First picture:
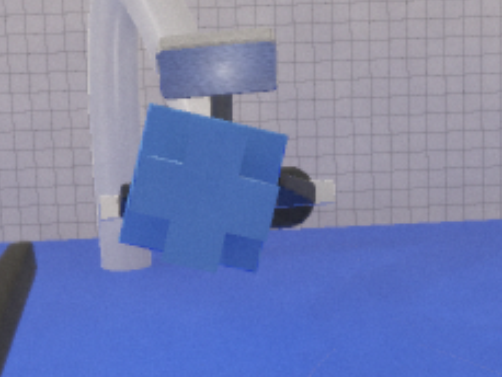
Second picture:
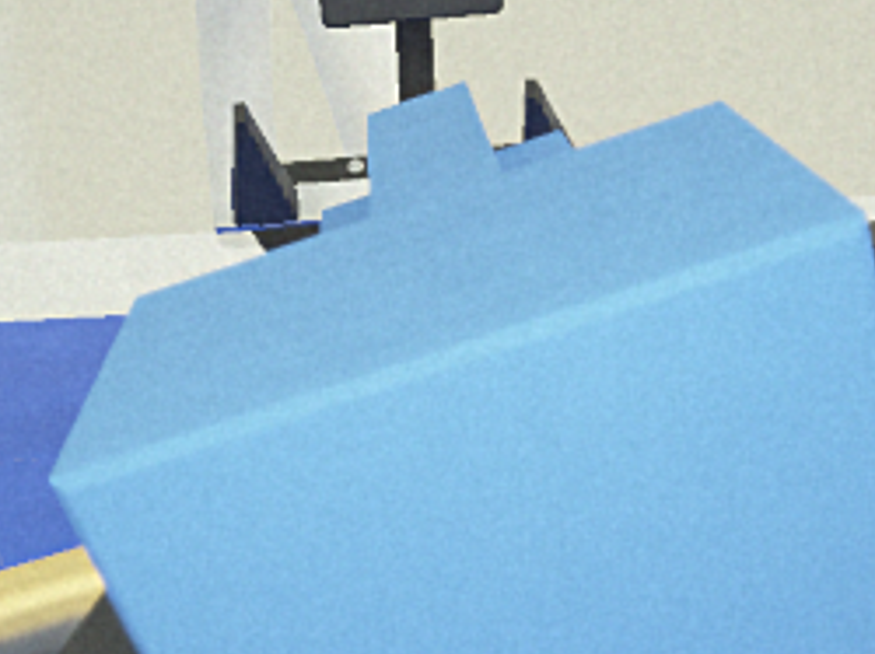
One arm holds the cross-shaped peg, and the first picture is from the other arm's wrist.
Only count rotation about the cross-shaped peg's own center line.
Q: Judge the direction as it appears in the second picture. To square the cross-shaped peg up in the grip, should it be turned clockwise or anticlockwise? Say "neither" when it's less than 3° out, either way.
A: Clockwise

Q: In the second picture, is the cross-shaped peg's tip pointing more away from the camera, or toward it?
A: Away
